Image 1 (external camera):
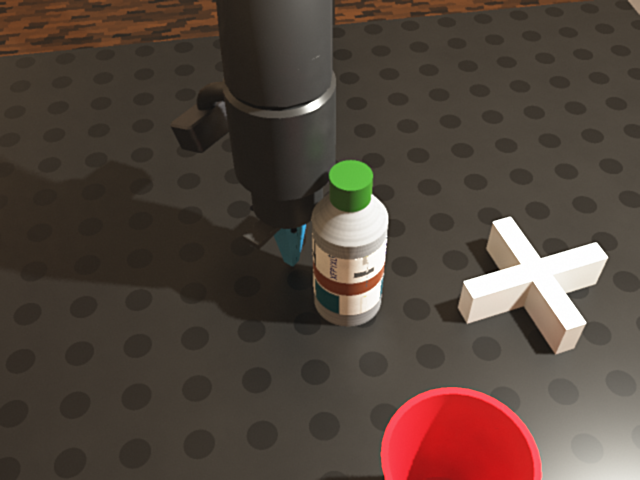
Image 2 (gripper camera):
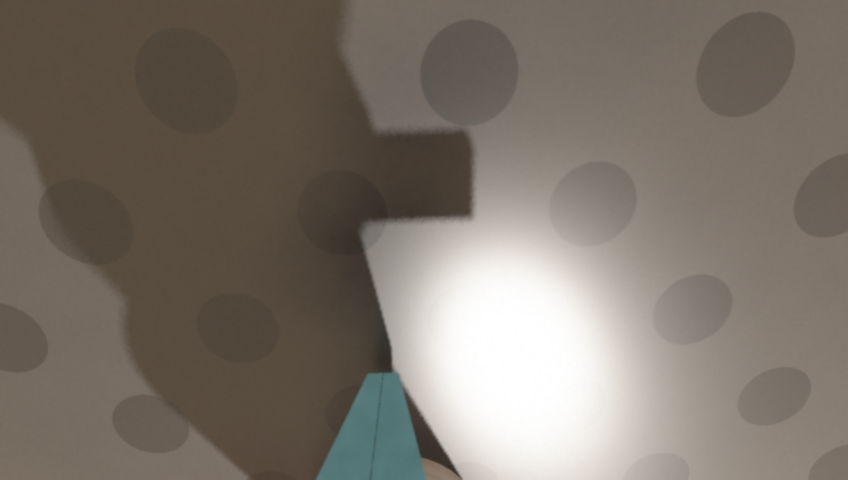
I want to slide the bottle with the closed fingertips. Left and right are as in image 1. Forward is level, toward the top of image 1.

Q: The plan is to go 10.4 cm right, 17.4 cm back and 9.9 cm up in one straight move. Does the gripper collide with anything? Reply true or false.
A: true
